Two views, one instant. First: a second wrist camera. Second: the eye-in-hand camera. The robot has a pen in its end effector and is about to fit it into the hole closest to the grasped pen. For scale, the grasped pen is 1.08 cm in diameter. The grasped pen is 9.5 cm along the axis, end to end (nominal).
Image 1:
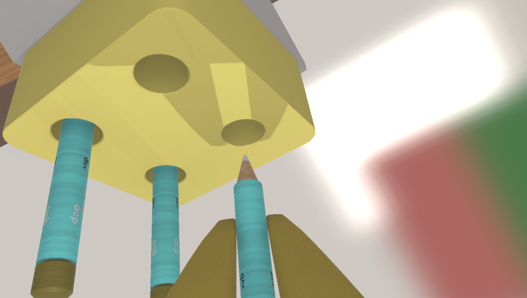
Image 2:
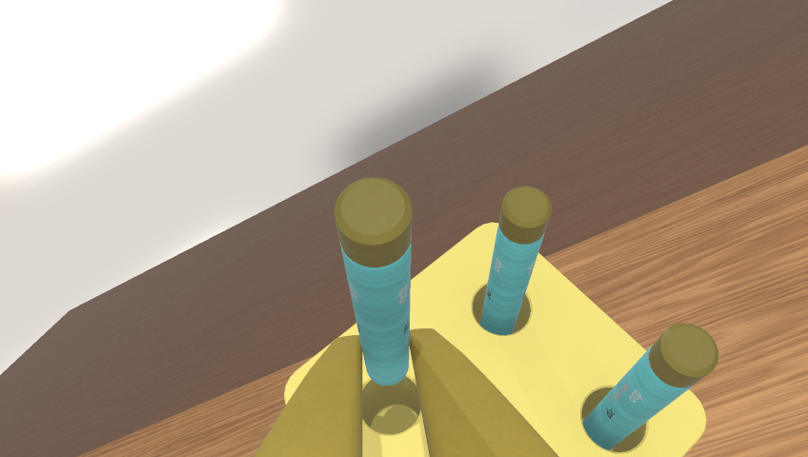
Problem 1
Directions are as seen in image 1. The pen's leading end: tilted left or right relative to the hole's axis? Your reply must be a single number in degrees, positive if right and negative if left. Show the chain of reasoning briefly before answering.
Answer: Leading end at (245, 155)
50 mm back along its center line: (256, 279)
If it were straight, that would be at (261, 281)
The difference has a component of 4.9 px left
At about 3.09 px/mm, that's 4.9 / 3.09 = 1.6 mm
Its rear end leans asin(1.6 / 50) = 2° that way, so its leading end points right
Final answer: 2

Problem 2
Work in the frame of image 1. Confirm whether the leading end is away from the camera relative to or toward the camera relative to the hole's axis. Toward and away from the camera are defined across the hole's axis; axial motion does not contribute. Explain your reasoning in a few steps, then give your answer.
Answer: Image 1: leading end at (245, 155), hole at (243, 133)
Image 2: leading end at (388, 379), hole at (390, 402)
Let g be the gap along the axis, d the offset away from image 1's camera, and s the offset to the right in image 1
s ≈ -0.5 mm
In image 1 it looks 8.5 mm out along the axis: 0.8 g + 0.6 d = 8.5
In image 2 it looks 6.0 mm out along the axis: 0.25 g + 0.96 d + 0.1 s = 6.0
Solving: g = 7.3 mm, d = 4.4 mm
Final answer: Away

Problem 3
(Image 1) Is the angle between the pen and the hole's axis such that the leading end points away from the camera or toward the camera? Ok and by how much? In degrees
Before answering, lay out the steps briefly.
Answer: Leading end at (245, 155)
50 mm back along its center line: (256, 279)
If it were straight, that would be at (261, 281)
The difference has a component of 2.0 px toward the camera
At about 0.94 px/mm, that's 2.0 / 0.94 = 2.1 mm
Its rear end leans asin(2.1 / 50) = 2° that way, so its leading end points away from the camera
Final answer: Away, 2°

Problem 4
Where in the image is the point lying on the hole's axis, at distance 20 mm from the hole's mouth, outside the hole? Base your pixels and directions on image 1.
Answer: (249, 176)

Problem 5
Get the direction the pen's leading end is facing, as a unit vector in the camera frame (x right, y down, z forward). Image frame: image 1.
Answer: [-0.10, -0.79, 0.60]

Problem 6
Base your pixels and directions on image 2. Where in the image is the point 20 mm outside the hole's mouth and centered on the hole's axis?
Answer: (385, 381)

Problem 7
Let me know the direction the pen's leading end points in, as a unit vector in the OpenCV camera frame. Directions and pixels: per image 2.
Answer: [0.00, 0.47, 0.88]

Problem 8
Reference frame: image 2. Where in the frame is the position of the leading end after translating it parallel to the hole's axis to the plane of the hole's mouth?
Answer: (390, 386)

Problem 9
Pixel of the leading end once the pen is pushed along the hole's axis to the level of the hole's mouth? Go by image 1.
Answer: (243, 140)

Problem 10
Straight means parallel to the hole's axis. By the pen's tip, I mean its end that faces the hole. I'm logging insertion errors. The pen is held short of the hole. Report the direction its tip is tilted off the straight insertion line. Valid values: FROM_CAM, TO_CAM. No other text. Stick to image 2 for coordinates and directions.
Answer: FROM_CAM
